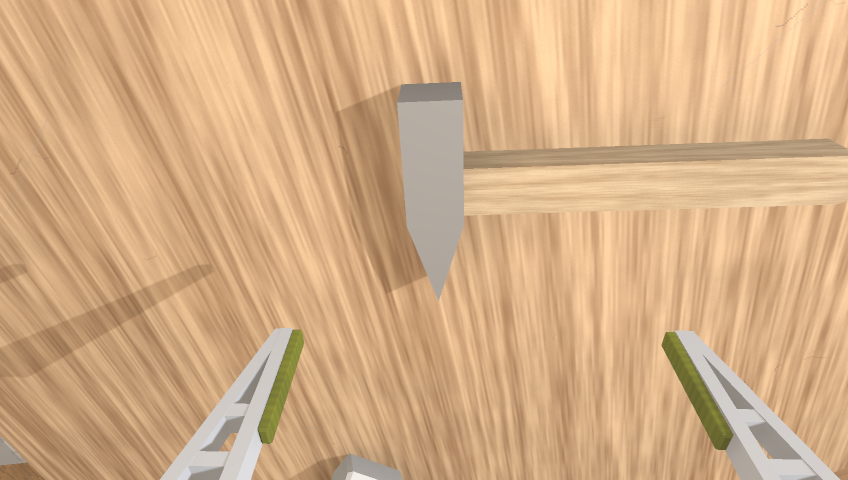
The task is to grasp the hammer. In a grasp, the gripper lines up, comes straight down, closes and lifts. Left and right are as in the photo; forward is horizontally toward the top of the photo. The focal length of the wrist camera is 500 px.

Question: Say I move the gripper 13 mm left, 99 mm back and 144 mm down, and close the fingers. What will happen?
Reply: The fingers miss it, and close on air.

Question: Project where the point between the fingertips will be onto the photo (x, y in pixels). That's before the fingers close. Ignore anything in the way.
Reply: (431, 288)

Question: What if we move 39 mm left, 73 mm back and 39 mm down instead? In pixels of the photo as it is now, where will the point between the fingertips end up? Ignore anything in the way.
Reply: (360, 405)

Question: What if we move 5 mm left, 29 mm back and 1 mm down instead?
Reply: (454, 412)
